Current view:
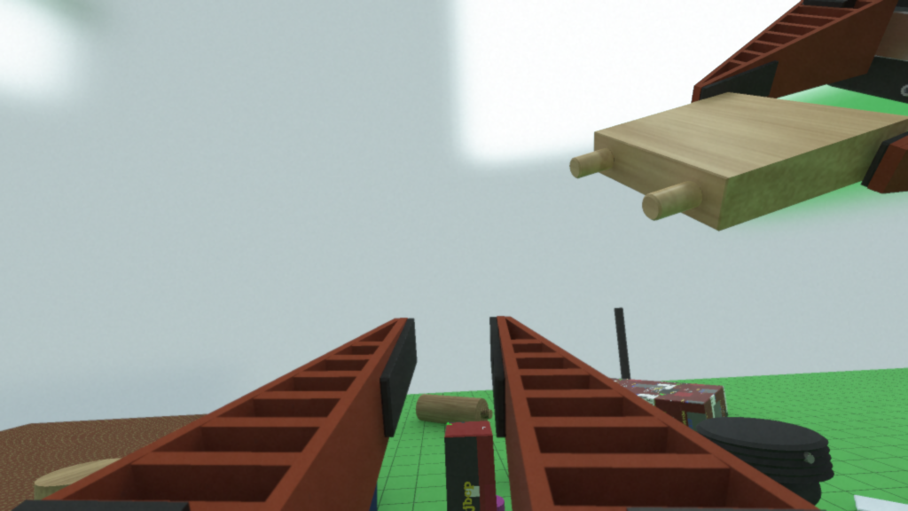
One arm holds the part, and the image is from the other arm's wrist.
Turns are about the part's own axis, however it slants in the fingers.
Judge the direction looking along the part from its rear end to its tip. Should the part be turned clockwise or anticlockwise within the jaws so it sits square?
Anticlockwise

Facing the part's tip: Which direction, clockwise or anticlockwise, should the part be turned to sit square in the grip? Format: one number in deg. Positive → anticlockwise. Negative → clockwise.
-7

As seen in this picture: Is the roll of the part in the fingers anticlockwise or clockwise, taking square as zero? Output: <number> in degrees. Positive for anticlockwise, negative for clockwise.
+7
